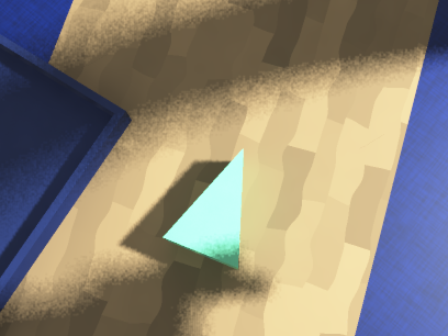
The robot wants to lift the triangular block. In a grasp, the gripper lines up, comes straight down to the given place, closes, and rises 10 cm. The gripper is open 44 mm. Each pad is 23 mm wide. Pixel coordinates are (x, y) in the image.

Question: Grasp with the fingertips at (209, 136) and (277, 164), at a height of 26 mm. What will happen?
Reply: It's held firmly, and lifts cleanly.
